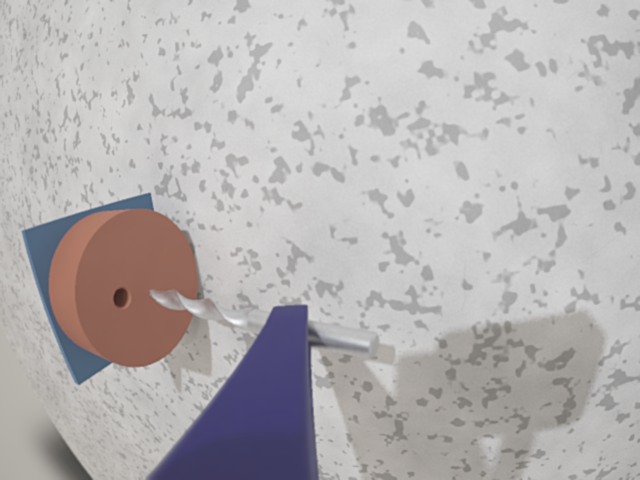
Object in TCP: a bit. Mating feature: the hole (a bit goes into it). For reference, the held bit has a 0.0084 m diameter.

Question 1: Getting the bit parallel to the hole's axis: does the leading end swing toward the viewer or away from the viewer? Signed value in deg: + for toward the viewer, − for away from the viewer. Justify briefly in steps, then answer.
If it were straight, the bit would be seen about 40° from end-on
It's seen about 39° from end-on
Its tail end leans 40 - 39 = 1° toward the viewer, so its leading end points away from the viewer
Answer: 1
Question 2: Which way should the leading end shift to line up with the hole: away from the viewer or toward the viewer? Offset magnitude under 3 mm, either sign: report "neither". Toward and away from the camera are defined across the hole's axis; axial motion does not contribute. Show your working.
Leading end at x=155, y=294, hole at x=122, y=298
Gap along the axis ≈ 8.7 mm
Pushed straight in, it lands at x=144, y=292
Its miss has a component of 20.7 px away from the viewer
Scale that way ≈ 1.73 px/mm
Offset = 20.7 / 1.73 = 12.0 mm
Answer: Toward
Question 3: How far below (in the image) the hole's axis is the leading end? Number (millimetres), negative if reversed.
-4.6
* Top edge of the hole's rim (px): x=123, y=288
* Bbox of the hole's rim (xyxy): [114, 288, 129, 307]
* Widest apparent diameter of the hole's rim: 20 px
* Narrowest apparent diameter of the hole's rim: 15 px
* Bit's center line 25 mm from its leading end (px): x=193, y=305
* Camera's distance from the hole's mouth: 16.4 cm
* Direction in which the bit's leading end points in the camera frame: [-0.89, -0.07, 0.44]
